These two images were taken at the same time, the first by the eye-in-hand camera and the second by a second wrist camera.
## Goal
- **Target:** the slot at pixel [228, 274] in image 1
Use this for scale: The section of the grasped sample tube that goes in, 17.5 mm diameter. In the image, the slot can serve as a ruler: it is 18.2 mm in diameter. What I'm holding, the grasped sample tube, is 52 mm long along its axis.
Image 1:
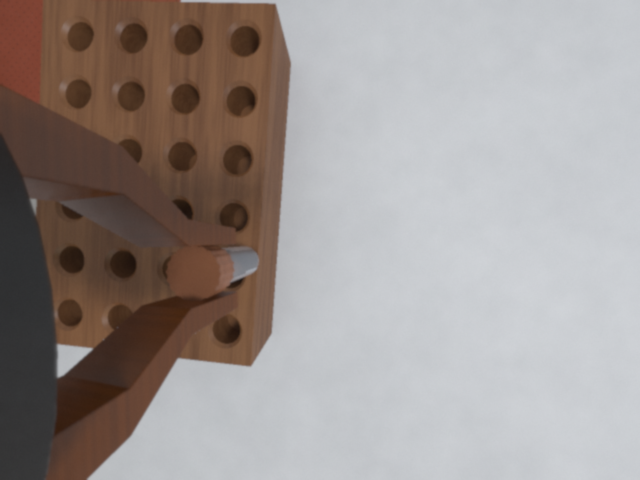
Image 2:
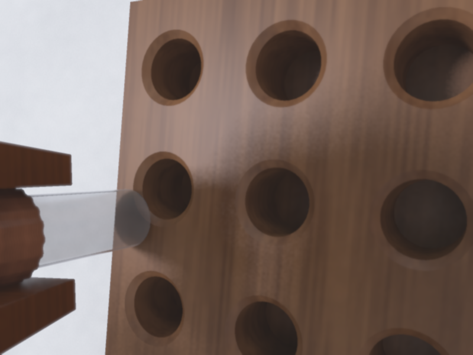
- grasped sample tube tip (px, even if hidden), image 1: [245, 260]
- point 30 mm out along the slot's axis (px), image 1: [200, 285]
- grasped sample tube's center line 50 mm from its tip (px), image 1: [195, 272]
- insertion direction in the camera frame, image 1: [0.06, -0.03, 1.00]
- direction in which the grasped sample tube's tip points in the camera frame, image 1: [0.07, 0.00, 1.00]
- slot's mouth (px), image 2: [162, 189]
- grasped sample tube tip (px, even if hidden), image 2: [129, 217]
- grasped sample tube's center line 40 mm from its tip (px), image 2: [9, 234]
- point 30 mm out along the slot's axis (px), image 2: [84, 190]
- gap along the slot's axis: 0.0013 m
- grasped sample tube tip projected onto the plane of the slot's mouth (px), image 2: [132, 217]
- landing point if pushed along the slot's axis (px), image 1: [246, 260]
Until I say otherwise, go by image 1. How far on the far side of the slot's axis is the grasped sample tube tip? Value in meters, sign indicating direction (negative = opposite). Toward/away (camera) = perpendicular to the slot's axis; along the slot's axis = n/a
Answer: -0.0135
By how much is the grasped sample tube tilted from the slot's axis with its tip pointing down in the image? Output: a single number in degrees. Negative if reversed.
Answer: +1
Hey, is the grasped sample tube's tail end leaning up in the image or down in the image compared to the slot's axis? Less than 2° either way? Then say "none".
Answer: none
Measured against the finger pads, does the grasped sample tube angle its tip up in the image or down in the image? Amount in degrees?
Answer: 0°
